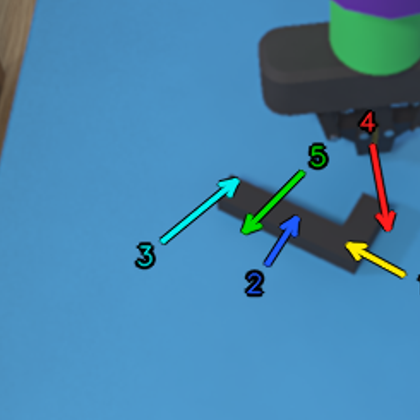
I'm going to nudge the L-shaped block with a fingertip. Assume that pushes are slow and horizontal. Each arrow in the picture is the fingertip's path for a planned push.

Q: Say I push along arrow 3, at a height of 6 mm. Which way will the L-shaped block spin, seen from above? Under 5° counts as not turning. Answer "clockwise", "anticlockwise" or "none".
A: clockwise
